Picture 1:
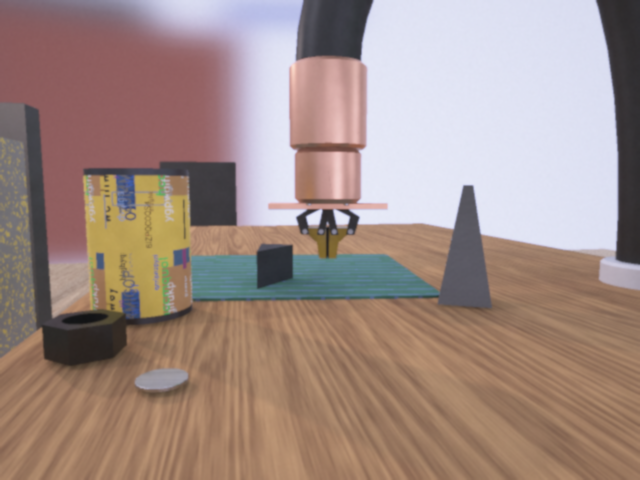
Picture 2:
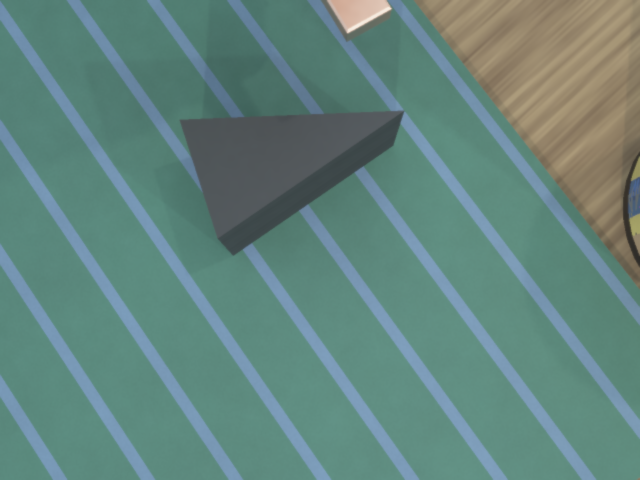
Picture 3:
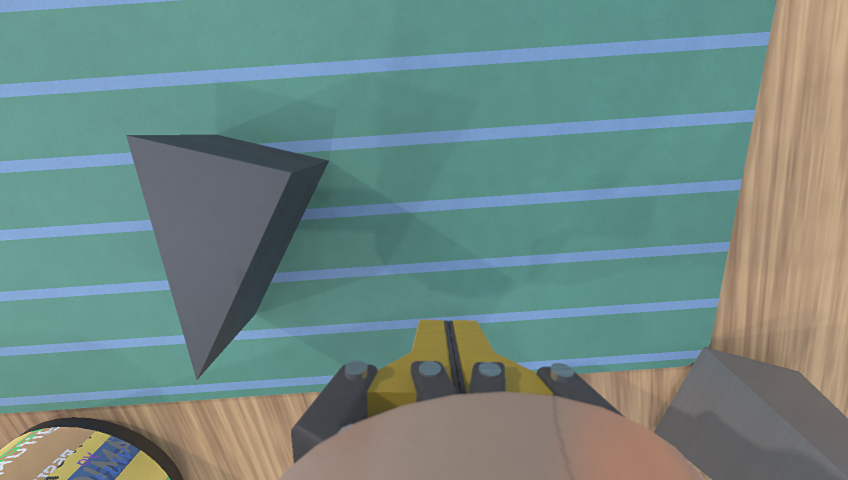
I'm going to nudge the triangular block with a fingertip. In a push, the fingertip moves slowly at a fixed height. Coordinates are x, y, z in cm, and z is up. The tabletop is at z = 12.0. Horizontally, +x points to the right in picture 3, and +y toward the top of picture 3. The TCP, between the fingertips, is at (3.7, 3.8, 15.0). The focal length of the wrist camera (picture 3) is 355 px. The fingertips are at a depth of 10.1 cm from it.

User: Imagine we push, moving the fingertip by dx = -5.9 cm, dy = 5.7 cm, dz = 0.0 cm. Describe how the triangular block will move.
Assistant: It slides, and turns counterclockwise by about 50° (seen from above).

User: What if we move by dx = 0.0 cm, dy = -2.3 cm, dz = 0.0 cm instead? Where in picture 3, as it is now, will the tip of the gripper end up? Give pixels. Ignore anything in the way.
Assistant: (445, 412)

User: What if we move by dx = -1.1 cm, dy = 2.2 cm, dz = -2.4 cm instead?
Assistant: (408, 246)

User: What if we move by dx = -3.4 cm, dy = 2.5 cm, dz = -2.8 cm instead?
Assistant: (341, 235)

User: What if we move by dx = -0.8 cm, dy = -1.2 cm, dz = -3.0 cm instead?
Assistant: (418, 328)
